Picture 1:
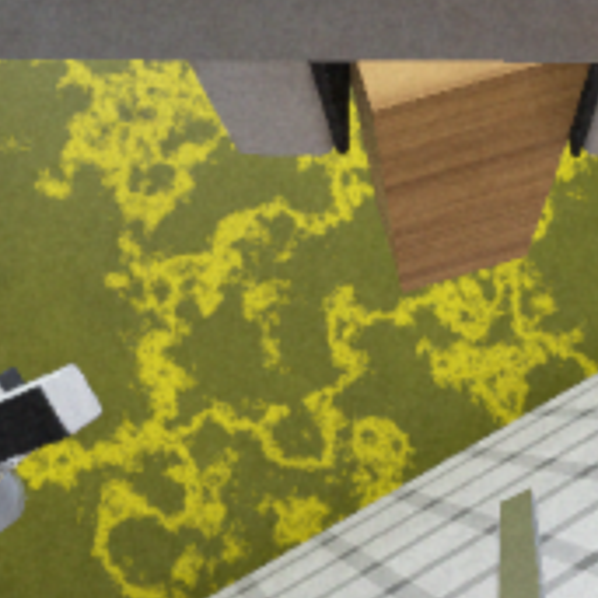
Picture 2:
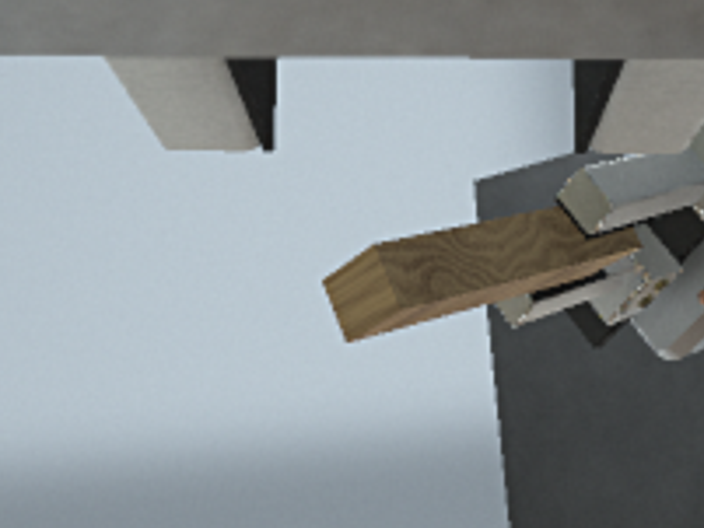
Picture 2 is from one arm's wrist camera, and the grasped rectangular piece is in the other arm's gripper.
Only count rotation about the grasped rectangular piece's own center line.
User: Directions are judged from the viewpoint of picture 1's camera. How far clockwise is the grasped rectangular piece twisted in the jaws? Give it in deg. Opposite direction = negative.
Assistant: -17.1
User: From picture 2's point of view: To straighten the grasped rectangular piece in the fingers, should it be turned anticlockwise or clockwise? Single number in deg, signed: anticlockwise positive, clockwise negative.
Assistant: +17.1
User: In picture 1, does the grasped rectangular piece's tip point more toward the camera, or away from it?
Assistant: Away
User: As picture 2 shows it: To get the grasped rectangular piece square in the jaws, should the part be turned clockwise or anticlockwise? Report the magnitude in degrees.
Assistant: Anticlockwise, 17.1°
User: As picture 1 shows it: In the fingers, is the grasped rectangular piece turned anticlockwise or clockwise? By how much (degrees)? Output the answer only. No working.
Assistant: Anticlockwise, 17.1°
